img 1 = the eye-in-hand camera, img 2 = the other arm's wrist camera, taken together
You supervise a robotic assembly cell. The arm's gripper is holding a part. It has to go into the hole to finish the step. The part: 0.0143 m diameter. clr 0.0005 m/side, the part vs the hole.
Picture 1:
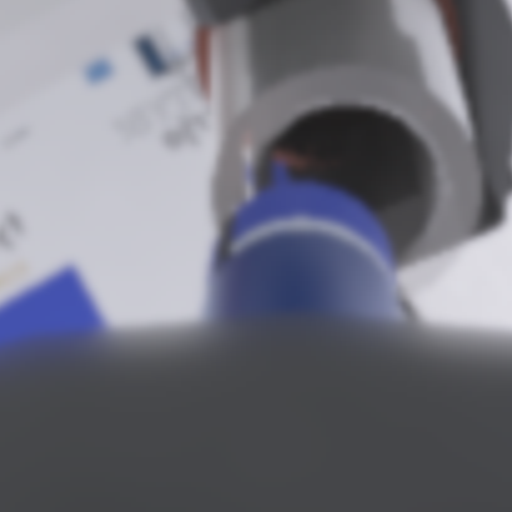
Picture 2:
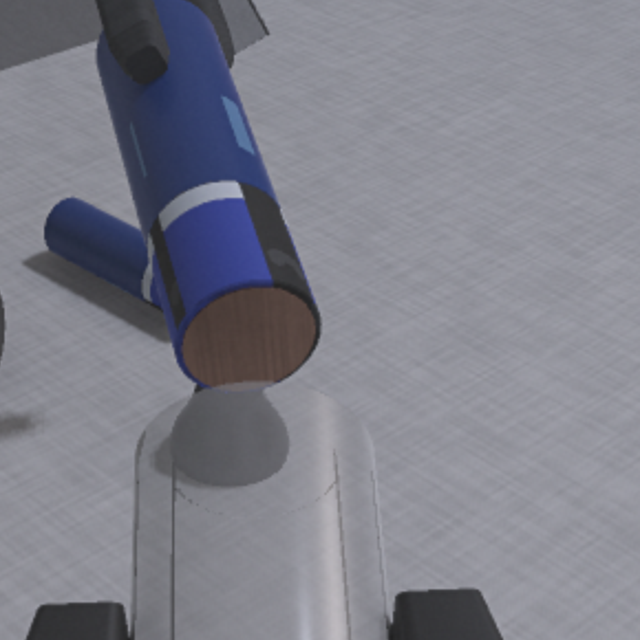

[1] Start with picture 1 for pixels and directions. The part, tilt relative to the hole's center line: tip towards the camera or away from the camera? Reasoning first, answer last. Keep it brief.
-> If it were straight, the part would be seen about 26° from end-on
It's seen about 14° from end-on
Its rear end leans 26 - 14 = 12° towards the camera, so its tip points away from the camera
=> Away

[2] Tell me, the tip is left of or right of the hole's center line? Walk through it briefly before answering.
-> Tip at (301, 272), hole at (346, 192)
Gap along the axis ≈ 11.2 mm
Pushed straight in, it lands at (296, 213)
Its miss has a component of 52.3 px left
Scale that way ≈ 12.26 px/mm
Offset = 52.3 / 12.26 = 4.3 mm
=> Left

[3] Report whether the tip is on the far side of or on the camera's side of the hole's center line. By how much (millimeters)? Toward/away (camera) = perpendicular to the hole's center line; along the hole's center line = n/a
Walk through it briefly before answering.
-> Picture 1: tip at (301, 272), hole at (346, 192)
Picture 2: tip at (249, 341), hole at (254, 463)
Let g be the gap along the axis, d the offset away from picture 1's camera, and s the offset to the right in picture 1
s ≈ -4.3 mm
In picture 1 it looks 5.6 mm out along the axis: 0.4 g + 0.91 d + 0.02 s = 5.6
In picture 2 it looks 11.5 mm out along the axis: 0.77 g + 0.2 d - 0.6 s = 11.5
Solving: g = 11.2 mm, d = 1.3 mm
=> Far side, 1.3 mm
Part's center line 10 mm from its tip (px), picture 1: (301, 306)
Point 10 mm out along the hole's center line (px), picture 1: (353, 244)
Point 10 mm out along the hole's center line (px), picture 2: (251, 383)
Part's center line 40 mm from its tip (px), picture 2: (172, 101)
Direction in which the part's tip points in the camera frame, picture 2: [0.22, 0.77, -0.59]
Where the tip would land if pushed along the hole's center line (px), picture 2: (252, 431)

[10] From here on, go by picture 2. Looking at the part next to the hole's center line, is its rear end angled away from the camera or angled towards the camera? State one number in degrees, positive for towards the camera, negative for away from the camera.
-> -3

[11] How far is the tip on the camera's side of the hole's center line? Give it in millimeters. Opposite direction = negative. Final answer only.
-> 4.5

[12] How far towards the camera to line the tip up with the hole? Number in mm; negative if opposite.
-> -4.5
